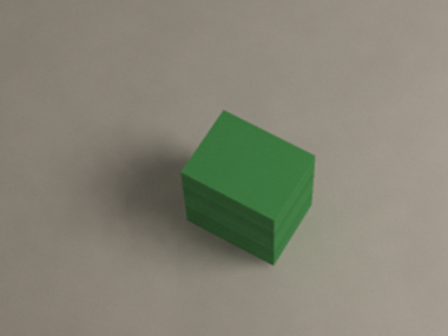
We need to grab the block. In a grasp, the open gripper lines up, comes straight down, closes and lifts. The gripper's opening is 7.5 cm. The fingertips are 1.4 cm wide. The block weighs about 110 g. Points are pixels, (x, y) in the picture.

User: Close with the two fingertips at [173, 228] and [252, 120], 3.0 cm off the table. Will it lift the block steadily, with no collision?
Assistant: Yes
